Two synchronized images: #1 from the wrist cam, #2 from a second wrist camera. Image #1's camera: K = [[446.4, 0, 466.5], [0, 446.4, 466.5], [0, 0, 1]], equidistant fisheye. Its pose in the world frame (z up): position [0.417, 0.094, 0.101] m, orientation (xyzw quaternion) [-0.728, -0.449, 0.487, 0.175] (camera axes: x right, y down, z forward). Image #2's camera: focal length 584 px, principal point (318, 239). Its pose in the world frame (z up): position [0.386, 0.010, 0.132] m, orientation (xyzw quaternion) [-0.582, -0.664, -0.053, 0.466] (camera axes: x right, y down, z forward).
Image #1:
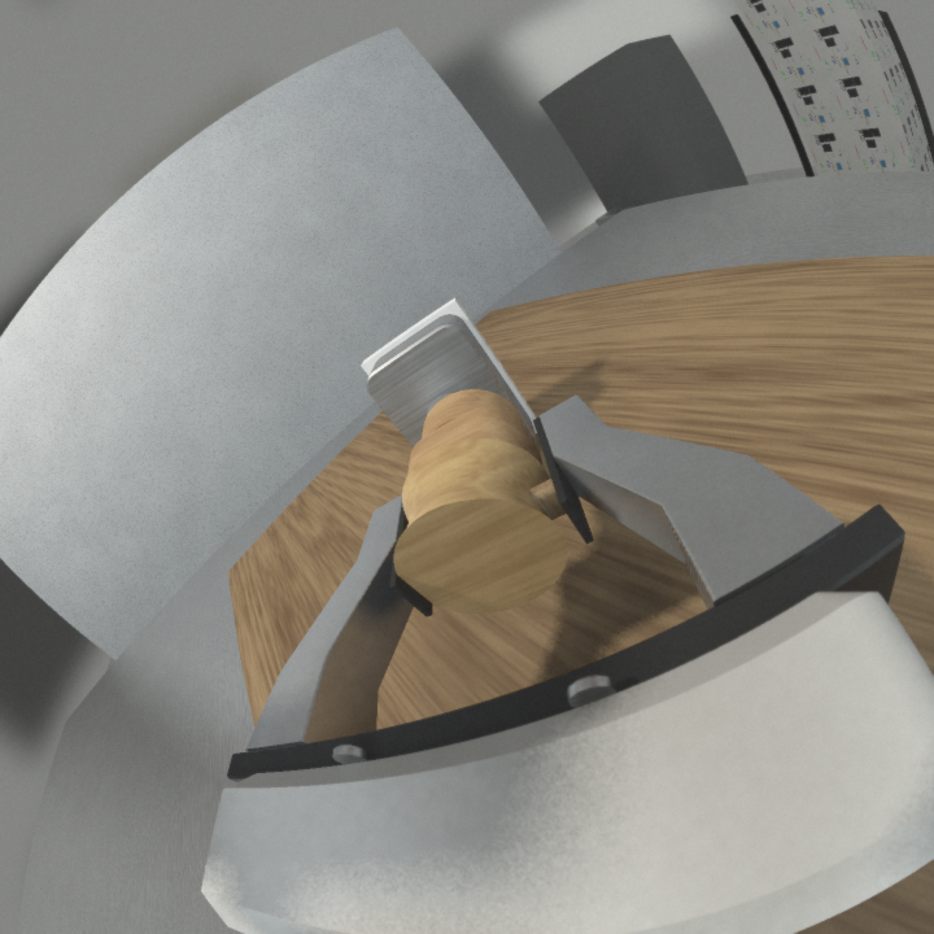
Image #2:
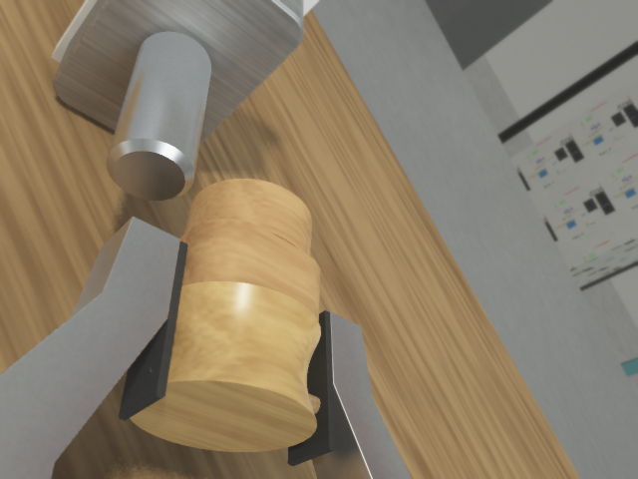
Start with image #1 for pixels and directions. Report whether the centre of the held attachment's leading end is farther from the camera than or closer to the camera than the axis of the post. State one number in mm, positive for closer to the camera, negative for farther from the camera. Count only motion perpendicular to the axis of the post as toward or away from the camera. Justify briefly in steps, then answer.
Image #1: leading end at (473, 433), post at (450, 478)
Image #2: leading end at (251, 219), post at (149, 177)
Let g be the gap along the axis, d the offset away from image #1's camera, and s the offset to the right in image #1
s ≈ 6.9 mm
In image #1 it looks -12.4 mm out along the axis: 0.57 g + 0.82 d - 0.03 s = -12.4
In image #2 it looks 23.7 mm across the axis (right is positive): -0.82 d + 0.57 s = 23.7
Solving: g = 13.3 mm, d = -24.1 mm
Answer: 24.1
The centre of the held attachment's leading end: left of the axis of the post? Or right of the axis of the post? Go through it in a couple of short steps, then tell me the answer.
Leading end at (473, 433), post at (450, 478)
Gap along the axis ≈ 13.3 mm
Pushed straight on, it lands at (471, 412)
Its miss has a component of 22.1 px right
Scale that way ≈ 3.19 px/mm
Offset = 22.1 / 3.19 = 6.9 mm
Answer: right
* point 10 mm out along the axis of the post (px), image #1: (450, 497)
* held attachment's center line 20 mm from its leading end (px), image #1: (476, 479)
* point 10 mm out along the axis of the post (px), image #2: (142, 208)
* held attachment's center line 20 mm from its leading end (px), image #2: (240, 294)
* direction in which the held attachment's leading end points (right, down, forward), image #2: [0.04, -0.79, 0.62]
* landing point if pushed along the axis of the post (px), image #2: (254, 178)
